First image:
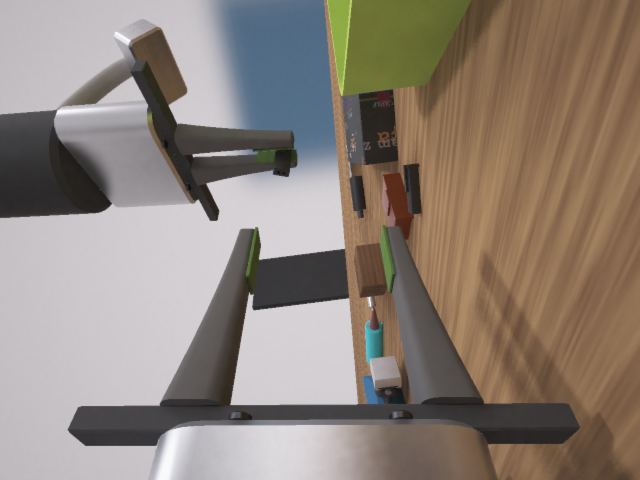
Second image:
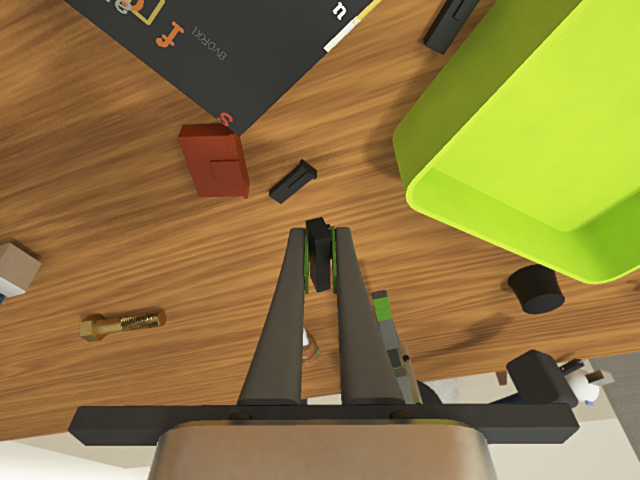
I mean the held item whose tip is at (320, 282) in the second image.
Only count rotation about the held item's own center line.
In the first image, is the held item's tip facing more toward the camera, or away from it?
Toward
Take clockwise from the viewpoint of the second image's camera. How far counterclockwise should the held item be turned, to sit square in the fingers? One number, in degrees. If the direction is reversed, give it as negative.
-19
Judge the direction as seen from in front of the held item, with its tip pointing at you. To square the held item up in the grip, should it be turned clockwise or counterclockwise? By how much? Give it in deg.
Counterclockwise, 19 degrees
